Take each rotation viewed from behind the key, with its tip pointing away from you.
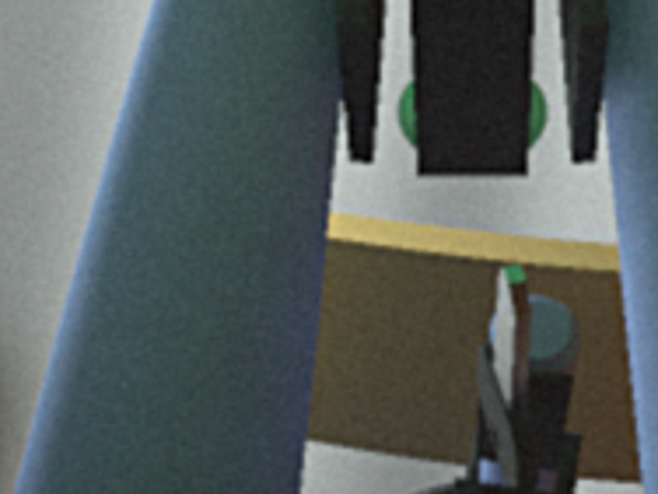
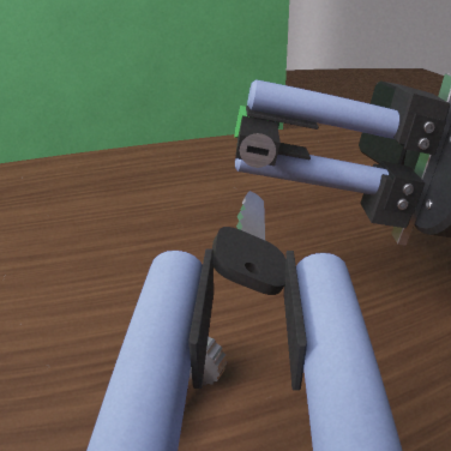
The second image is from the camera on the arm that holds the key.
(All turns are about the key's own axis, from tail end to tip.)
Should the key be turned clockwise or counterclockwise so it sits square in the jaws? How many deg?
25° counterclockwise

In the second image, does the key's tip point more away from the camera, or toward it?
away

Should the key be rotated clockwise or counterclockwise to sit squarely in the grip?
counterclockwise
